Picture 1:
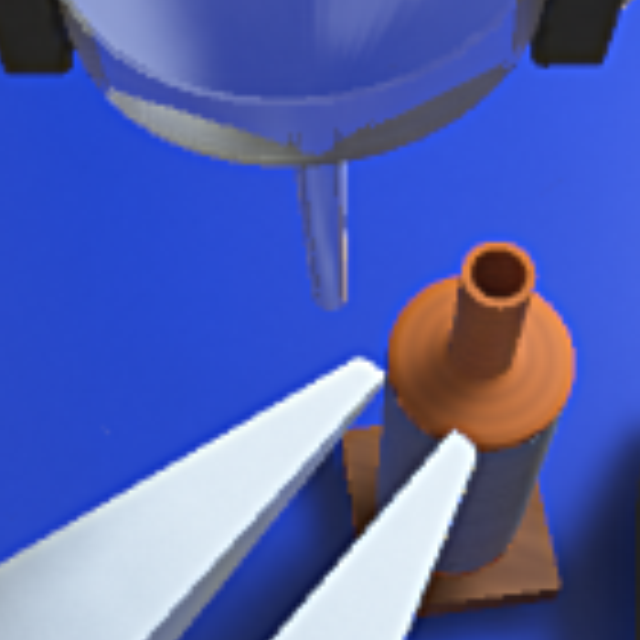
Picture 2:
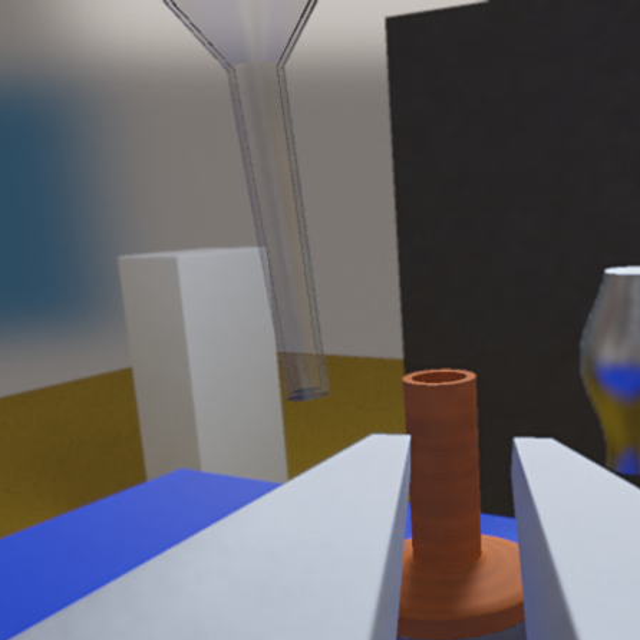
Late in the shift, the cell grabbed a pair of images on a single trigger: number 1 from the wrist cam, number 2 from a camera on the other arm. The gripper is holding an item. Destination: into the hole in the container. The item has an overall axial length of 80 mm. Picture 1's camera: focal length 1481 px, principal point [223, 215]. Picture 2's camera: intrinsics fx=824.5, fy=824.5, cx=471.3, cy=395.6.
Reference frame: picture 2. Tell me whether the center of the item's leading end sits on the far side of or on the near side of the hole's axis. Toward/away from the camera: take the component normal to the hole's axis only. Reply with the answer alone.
Near side
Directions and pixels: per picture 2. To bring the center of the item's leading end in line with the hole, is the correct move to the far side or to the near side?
Far side
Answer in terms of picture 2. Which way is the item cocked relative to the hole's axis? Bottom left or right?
Right
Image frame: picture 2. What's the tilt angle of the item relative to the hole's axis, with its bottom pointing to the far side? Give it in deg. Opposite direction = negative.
-2
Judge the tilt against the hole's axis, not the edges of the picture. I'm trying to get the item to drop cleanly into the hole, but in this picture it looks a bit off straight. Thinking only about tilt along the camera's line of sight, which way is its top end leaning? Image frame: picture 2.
Away from the camera
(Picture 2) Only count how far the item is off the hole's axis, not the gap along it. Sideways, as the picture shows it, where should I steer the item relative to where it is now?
Further right
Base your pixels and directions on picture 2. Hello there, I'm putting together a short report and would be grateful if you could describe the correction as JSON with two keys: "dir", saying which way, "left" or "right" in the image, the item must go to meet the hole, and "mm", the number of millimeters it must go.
{"dir": "right", "mm": 17.8}
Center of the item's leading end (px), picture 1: [330, 294]
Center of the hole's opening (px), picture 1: [498, 273]
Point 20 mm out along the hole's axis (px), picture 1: [512, 209]
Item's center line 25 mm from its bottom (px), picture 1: [321, 200]
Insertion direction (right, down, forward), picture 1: [0.07, 0.47, 0.88]
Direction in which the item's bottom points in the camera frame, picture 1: [0.10, 0.54, 0.84]
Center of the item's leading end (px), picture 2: [307, 396]
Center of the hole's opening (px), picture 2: [439, 377]
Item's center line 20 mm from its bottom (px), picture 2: [282, 234]
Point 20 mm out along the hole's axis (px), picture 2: [432, 240]
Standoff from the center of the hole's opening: 2.2 mm
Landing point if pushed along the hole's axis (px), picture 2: [309, 413]
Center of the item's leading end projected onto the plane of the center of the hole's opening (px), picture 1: [330, 301]
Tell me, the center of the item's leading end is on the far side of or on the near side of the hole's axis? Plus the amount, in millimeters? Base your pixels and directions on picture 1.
7.4 mm to the near side
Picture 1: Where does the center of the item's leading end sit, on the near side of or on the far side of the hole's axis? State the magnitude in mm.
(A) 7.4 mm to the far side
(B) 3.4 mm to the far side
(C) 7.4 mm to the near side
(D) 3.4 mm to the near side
C
